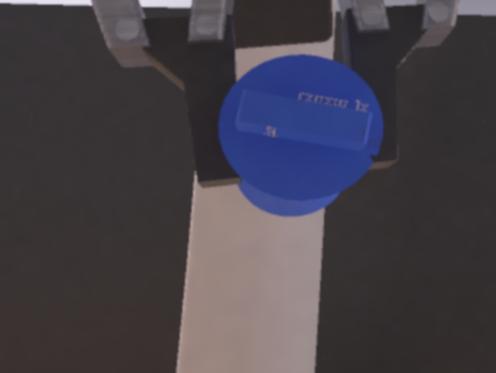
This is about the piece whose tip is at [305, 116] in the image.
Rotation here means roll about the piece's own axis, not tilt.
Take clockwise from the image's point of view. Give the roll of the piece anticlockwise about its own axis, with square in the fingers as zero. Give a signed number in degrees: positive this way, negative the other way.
-16
